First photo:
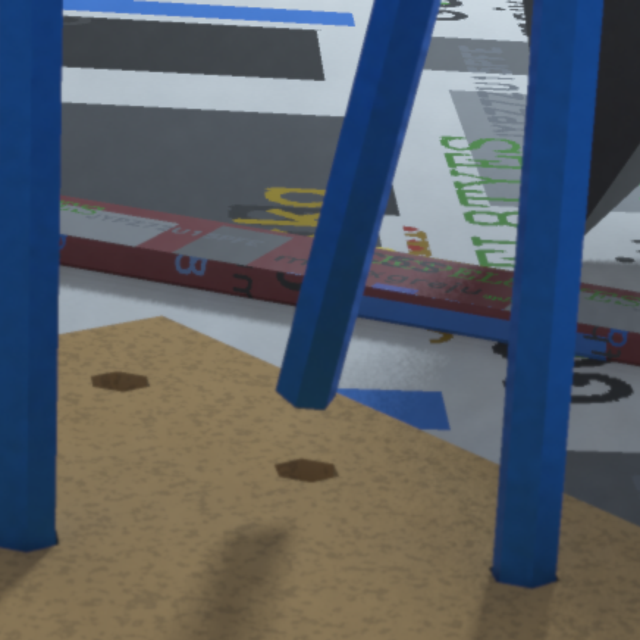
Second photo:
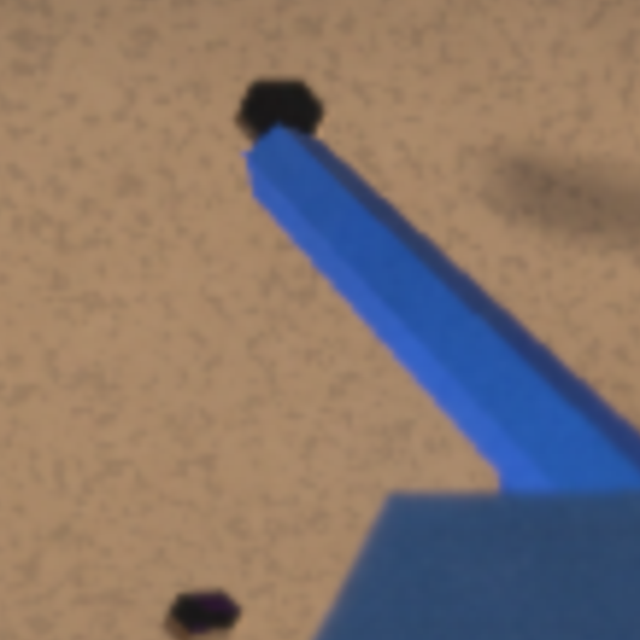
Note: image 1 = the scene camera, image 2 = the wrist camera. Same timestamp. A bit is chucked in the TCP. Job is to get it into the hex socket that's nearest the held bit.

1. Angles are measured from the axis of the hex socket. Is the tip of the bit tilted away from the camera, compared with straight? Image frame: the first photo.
Yes

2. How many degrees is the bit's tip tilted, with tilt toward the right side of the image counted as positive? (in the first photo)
-10°
